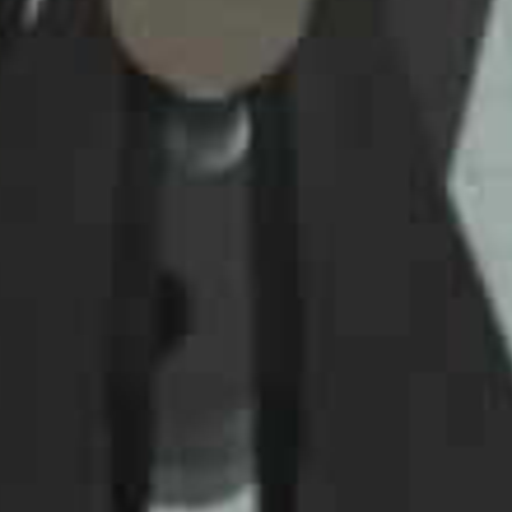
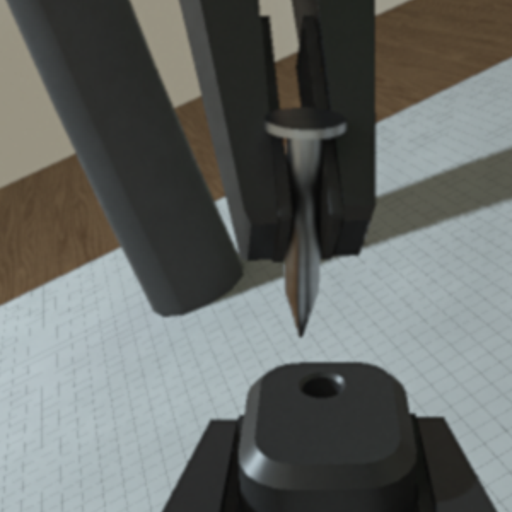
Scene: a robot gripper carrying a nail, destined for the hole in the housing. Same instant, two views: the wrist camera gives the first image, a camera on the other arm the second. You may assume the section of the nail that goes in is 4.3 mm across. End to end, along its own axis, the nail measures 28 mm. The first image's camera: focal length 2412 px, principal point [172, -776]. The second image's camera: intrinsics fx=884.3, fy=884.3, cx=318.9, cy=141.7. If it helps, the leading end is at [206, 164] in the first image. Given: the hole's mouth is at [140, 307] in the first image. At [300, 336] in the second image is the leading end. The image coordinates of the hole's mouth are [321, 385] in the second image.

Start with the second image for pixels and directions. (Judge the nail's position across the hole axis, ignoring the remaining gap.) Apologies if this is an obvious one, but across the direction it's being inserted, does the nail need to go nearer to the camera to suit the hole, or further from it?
further
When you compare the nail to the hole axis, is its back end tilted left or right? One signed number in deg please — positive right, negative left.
2
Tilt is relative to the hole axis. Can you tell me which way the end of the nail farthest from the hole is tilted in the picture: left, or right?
Right
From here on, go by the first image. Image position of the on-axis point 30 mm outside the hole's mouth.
[152, 163]
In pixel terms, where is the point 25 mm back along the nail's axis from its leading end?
[208, 12]
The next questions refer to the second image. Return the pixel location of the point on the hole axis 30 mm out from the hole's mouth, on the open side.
[318, 174]
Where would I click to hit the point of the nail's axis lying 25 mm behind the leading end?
[304, 144]
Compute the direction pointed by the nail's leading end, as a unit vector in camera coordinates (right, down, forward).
[-0.02, 0.95, 0.30]
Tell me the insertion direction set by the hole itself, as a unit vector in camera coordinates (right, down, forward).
[0.01, 0.95, 0.30]
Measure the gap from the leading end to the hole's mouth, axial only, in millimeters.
10.7 mm
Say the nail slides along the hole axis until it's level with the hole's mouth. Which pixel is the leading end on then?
[302, 410]
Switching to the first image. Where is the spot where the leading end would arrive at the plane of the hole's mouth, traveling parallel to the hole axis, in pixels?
[199, 214]
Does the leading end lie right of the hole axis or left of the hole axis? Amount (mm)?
Right, 3.5 mm
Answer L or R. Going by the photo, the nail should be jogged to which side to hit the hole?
L
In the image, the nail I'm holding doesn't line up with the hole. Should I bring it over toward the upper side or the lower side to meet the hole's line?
lower
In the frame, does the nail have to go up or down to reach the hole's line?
It has to go down in the frame.
